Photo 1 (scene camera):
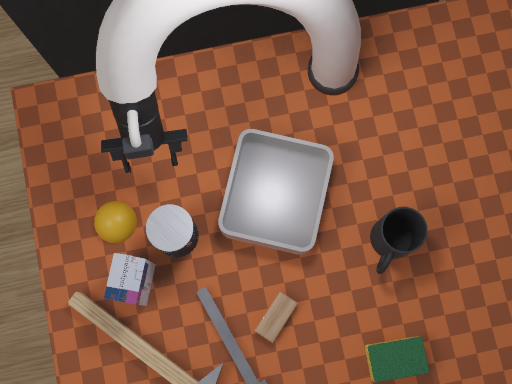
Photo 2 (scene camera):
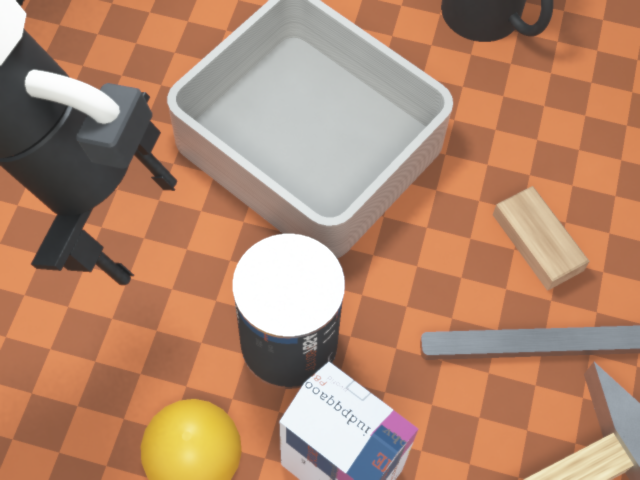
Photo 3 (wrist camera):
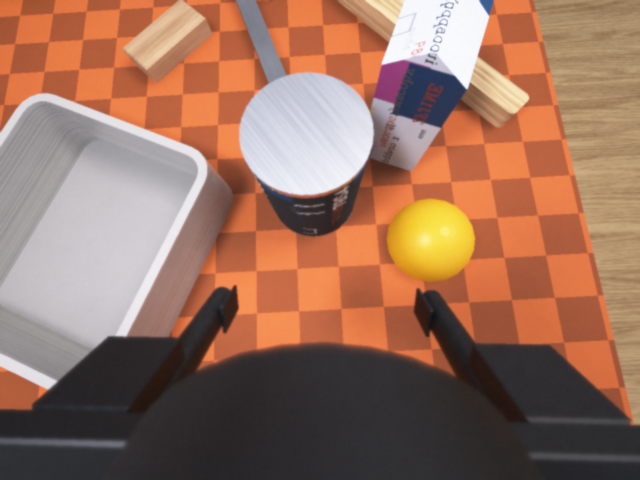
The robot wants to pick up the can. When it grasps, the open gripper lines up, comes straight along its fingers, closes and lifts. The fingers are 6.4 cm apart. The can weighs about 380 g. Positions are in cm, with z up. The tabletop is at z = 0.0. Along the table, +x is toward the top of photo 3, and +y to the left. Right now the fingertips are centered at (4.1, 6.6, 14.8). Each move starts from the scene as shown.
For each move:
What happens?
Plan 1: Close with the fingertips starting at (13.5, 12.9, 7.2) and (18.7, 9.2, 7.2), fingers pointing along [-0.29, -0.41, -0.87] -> The fingers miss it, and close on air.
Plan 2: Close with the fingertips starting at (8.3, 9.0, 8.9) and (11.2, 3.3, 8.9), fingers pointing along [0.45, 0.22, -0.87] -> It slips out as the fingers close.
